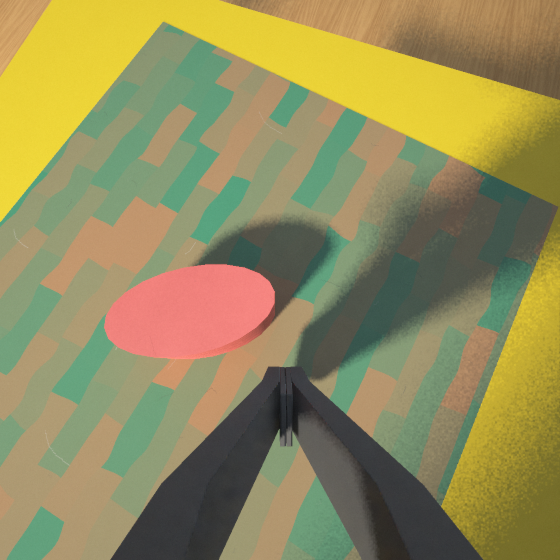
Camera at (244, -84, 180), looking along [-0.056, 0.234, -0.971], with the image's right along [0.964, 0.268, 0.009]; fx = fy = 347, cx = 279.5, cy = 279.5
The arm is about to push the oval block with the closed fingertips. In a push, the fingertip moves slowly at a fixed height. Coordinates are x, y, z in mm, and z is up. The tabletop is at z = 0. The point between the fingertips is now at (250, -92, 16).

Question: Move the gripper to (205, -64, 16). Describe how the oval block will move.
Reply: It slides, and turns counterclockwise by about 35° (seen from above).
